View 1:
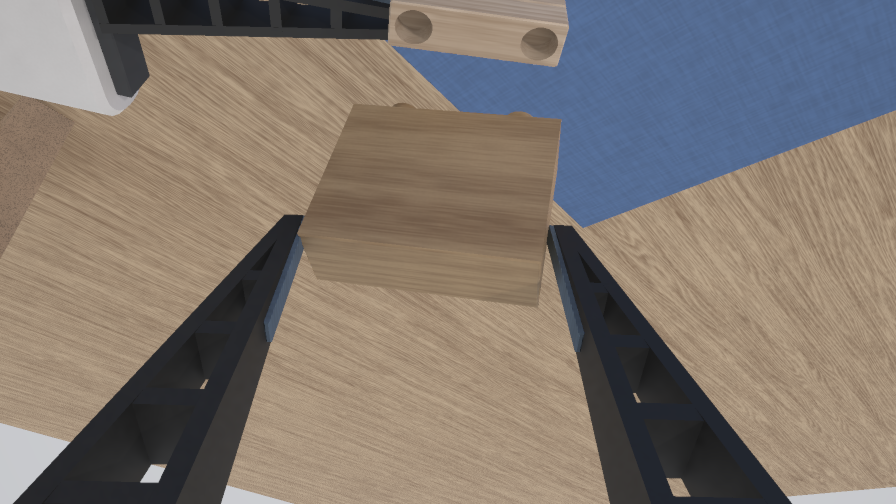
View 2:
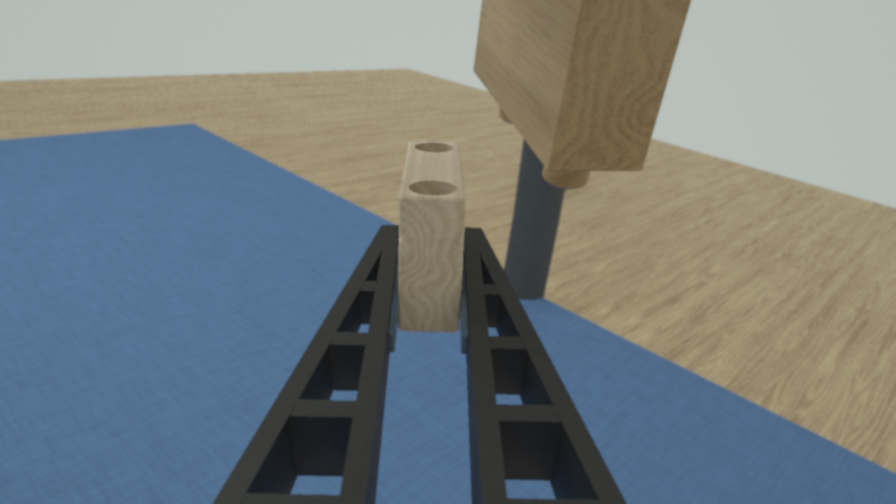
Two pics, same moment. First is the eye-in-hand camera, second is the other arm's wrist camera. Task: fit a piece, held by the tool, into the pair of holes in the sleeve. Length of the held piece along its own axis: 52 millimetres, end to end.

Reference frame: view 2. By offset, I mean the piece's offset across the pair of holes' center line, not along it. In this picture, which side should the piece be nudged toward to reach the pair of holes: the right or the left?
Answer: It should be nudged toward the left.
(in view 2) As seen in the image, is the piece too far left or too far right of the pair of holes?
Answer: Too far right
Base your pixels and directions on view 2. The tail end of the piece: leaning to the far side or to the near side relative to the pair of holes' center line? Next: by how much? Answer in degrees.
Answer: 8.8° to the near side
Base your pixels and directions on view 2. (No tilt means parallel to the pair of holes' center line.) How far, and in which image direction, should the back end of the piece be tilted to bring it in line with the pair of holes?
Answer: 4.3° to the left
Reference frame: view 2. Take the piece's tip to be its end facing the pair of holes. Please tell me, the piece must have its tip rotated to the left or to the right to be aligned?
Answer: To the right.
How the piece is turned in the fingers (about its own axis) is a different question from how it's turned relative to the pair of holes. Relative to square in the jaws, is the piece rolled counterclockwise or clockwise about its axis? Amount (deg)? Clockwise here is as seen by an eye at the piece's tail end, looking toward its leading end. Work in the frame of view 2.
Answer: 7.4° counterclockwise
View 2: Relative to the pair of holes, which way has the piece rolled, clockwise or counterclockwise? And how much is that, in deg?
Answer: 11.5° counterclockwise
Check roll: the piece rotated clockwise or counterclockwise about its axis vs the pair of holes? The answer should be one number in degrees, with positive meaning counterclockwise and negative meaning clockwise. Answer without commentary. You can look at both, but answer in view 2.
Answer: 11.5
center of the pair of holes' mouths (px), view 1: x=476, y=36
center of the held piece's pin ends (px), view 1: x=462, y=118
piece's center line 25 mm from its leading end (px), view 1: x=443, y=184
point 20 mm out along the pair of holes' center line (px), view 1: x=476, y=85
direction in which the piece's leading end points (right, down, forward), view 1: [0.20, -0.79, 0.58]
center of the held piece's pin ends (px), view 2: x=538, y=146
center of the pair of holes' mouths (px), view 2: x=433, y=165
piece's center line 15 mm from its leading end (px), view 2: x=551, y=77
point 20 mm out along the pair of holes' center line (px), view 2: x=436, y=70
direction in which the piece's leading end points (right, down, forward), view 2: [-0.10, 0.84, 0.53]
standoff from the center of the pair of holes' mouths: 5.0 mm
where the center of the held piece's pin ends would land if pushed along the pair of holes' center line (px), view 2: x=536, y=169
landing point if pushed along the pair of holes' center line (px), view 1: x=462, y=106
